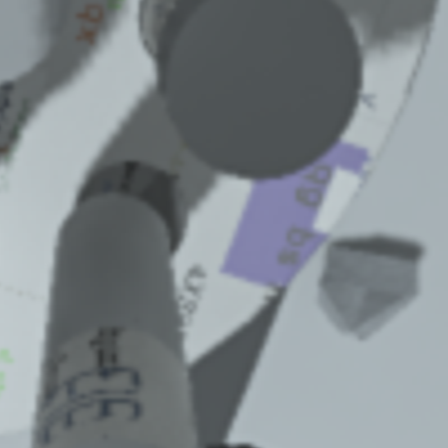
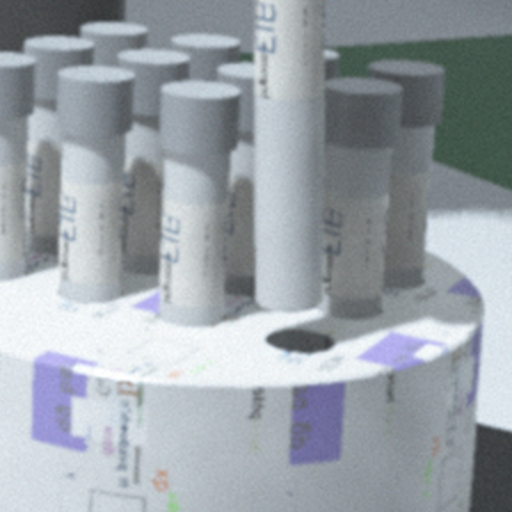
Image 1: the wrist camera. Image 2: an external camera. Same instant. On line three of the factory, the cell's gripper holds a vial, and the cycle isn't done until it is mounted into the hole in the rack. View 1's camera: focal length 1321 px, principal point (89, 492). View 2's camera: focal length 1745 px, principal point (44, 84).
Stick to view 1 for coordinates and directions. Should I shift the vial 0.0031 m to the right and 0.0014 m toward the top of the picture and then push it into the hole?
Not yet. Swing the vial's tail end 2.7° to the right and 2.2° toward the top of the picture, pivoting on its tip. Then make that move, and push it straight in.
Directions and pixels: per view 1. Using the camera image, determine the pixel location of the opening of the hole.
(129, 220)
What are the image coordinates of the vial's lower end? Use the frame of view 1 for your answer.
(112, 248)
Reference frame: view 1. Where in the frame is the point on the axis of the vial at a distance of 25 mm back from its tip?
(113, 308)
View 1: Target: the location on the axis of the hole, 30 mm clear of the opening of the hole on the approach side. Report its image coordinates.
(143, 277)
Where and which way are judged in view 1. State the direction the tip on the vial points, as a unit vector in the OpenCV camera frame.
[0.01, -0.47, 0.88]
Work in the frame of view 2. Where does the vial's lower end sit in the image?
(289, 302)
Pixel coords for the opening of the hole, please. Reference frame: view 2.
(300, 341)
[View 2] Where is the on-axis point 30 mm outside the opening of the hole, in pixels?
(306, 225)
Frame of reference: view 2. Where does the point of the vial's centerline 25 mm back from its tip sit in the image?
(289, 205)
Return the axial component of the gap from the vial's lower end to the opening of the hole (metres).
0.0104
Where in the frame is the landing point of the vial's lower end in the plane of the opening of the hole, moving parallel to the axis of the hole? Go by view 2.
(287, 341)
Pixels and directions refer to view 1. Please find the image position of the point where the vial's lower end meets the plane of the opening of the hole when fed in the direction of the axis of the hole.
(109, 229)
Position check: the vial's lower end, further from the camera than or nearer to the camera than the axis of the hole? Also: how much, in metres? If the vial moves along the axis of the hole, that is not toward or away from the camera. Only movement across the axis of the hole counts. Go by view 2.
0.0011 m nearer
